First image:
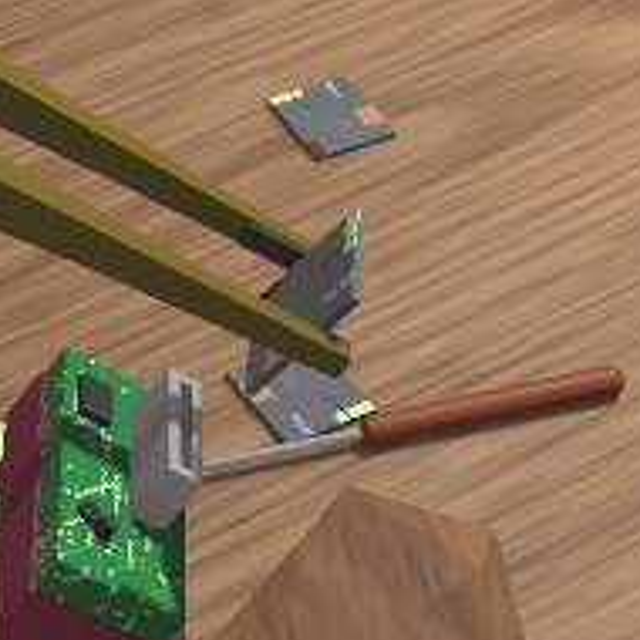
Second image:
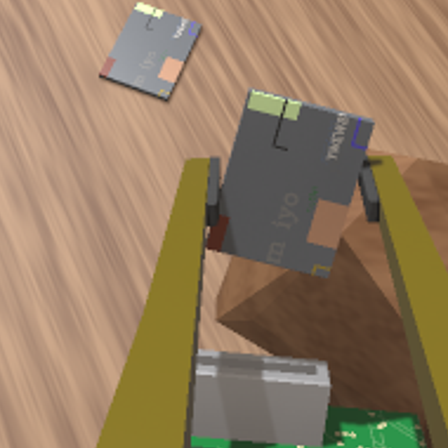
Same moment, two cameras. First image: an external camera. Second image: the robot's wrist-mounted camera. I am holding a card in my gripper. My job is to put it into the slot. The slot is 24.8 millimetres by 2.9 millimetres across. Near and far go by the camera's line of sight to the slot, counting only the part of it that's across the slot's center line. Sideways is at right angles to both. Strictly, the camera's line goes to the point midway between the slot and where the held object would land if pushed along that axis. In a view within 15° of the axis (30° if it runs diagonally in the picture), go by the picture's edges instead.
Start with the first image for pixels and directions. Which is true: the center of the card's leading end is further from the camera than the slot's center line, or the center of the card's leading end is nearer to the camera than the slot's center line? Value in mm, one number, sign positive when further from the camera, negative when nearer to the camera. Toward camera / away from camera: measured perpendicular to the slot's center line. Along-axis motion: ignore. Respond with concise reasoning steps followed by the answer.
The first image: leading end at (252, 348), slot at (186, 424)
The second image: leading end at (266, 261), slot at (253, 364)
Let g be the gap along the axis, d the offset away from the first image's camera, and s the offset to the right in the first image
s ≈ -0.2 mm
In the first image it looks 18.7 mm out along the axis: 0.84 g + 0.54 d = 18.7
In the second image it looks -0.3 mm across the axis (right is positive): -0.94 d + 0.34 s = -0.3
Solving: g = 22.1 mm, d = 0.2 mm
=> 0.2
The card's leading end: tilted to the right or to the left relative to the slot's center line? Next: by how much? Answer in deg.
5 deg left
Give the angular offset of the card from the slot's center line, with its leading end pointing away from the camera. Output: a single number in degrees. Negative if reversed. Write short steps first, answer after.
Leading end at (252, 348)
30 mm back along its center line: (352, 260)
If it were straight, that would be at (347, 242)
The difference has a component of 8.5 px nearer to the camera
At about 2.54 px/mm, that's 8.5 / 2.54 = 3.3 mm
Its back end leans asin(3.3 / 30) = 6° that way, so its leading end points further from the camera
=> 6
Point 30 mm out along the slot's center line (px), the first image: (277, 322)
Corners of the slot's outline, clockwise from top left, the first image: (179, 379), (191, 385), (193, 471), (180, 464)
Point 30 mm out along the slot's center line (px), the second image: (273, 222)
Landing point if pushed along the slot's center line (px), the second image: (251, 364)
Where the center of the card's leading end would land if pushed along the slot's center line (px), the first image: (186, 423)
